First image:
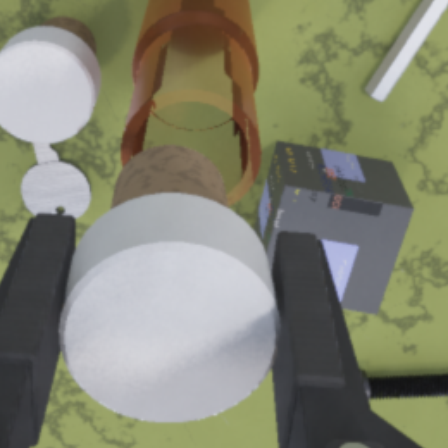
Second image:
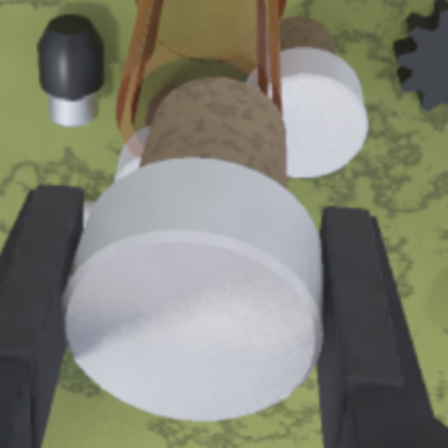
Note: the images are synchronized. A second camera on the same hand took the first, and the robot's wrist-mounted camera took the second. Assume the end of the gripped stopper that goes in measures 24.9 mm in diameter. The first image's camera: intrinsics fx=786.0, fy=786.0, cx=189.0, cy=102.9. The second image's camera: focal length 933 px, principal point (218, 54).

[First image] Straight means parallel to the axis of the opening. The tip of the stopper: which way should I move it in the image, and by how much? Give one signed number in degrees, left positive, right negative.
-3°

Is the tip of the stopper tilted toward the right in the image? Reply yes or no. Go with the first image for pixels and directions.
no

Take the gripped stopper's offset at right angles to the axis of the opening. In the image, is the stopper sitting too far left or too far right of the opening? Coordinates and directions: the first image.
Left

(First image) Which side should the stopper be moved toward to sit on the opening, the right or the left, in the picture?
right

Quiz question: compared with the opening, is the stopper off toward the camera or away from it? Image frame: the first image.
Away from it

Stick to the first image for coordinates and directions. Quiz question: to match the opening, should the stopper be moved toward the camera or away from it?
Toward it

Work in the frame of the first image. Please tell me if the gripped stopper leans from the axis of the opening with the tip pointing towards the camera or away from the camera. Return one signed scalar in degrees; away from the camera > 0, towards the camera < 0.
+1
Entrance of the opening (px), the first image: (190, 154)
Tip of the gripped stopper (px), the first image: (169, 195)
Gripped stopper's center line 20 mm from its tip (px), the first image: (169, 247)
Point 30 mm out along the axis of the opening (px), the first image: (186, 226)
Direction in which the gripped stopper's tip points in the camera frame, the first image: [-0.03, -0.38, 0.92]
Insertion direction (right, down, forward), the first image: [0.03, -0.39, 0.92]
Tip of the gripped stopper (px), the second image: (219, 134)
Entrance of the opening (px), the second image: (199, 116)
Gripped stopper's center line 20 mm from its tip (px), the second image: (208, 207)
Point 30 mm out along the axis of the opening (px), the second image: (189, 219)
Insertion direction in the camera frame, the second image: [0.03, -0.49, 0.87]
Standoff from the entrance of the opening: 11 mm
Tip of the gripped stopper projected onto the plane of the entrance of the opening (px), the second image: (221, 99)
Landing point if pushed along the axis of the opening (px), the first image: (172, 170)

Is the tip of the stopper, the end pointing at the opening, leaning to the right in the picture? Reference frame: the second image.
Yes
